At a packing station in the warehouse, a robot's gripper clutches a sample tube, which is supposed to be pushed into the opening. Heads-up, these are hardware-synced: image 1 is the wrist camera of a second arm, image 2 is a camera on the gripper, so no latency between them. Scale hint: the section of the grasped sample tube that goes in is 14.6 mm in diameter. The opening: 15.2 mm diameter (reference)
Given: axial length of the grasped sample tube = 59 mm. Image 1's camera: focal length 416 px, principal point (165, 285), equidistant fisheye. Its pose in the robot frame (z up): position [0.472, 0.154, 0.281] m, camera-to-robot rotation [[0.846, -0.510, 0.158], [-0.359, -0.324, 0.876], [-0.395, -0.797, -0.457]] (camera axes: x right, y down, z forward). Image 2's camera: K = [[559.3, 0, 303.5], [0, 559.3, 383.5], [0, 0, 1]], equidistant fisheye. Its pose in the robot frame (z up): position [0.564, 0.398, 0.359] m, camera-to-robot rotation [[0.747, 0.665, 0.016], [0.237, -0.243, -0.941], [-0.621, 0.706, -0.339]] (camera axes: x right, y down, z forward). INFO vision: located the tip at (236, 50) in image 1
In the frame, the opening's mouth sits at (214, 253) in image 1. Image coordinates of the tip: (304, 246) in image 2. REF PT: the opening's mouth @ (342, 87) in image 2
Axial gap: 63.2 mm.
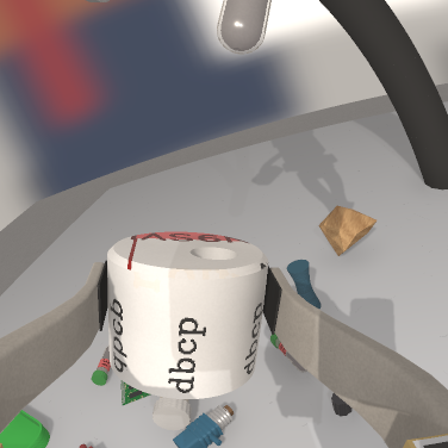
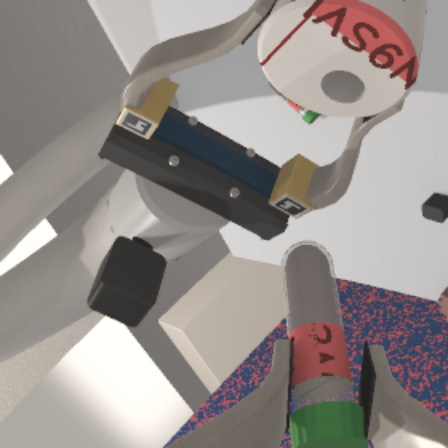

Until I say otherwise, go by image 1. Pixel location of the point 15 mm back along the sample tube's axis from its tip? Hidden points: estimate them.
(245, 11)
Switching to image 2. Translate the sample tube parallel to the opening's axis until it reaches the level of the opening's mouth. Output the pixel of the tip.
(344, 97)
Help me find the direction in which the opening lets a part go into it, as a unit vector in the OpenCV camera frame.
[0.22, -0.93, 0.30]
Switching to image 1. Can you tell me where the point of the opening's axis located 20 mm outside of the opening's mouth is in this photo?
(217, 190)
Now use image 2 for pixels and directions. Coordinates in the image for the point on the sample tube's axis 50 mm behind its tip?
(326, 411)
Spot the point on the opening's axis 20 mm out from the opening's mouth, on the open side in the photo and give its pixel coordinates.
(331, 127)
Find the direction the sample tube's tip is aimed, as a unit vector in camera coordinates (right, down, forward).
[-0.10, -0.91, 0.40]
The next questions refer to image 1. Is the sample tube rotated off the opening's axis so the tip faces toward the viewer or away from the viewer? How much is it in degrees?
toward, 17 degrees
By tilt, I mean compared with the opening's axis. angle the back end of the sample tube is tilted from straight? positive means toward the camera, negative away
-17°
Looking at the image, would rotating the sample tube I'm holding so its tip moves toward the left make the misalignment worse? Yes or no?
Yes
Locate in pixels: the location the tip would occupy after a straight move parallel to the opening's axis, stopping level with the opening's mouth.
(226, 256)
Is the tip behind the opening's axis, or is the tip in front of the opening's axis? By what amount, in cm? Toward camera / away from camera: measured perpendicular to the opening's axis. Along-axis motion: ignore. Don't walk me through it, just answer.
in front, 0.31 cm
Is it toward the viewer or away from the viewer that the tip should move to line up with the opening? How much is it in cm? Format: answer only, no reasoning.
away, 0.31 cm
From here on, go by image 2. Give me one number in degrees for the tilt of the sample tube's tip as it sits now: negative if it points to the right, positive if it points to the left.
+17°
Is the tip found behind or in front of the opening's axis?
behind
